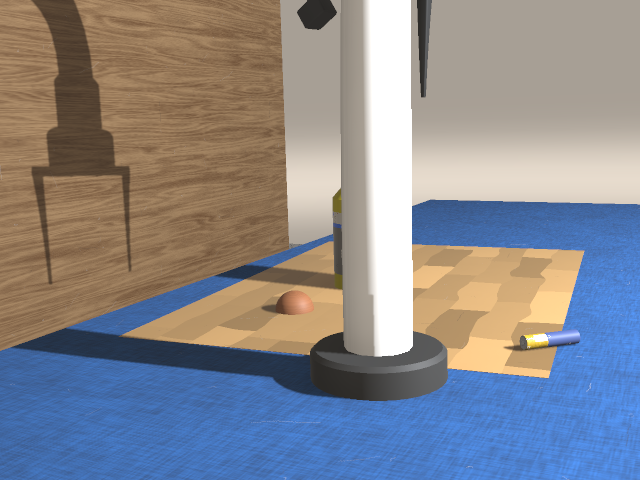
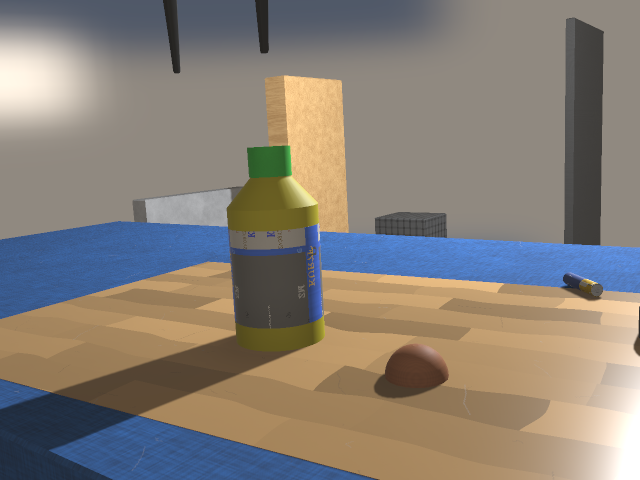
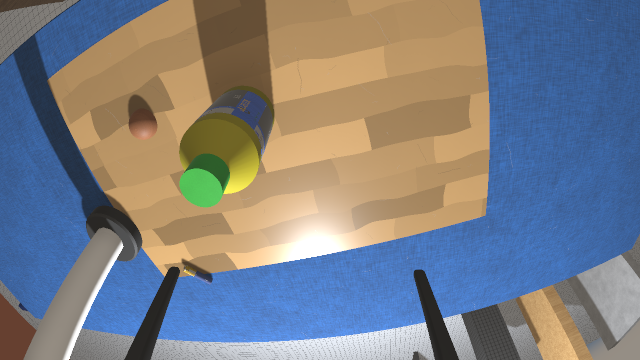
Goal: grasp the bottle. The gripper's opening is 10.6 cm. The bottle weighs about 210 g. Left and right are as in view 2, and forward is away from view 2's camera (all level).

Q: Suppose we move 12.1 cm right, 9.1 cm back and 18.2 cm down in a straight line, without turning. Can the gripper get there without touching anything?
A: No.
